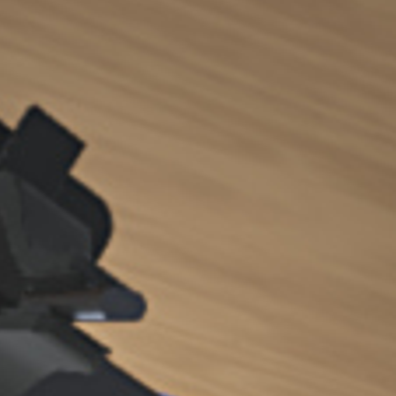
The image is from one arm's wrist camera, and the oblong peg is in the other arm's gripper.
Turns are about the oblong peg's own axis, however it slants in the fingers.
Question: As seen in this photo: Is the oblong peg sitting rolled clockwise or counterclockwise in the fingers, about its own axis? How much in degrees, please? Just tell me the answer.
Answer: Counterclockwise, 27 deg
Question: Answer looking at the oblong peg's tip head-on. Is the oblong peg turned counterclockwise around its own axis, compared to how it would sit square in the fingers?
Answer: Yes
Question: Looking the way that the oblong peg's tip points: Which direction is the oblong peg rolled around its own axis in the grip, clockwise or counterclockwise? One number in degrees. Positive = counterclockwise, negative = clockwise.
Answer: -27
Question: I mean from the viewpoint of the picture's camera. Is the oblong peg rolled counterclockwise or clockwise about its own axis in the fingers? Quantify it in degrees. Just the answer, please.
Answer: Counterclockwise, 27 deg
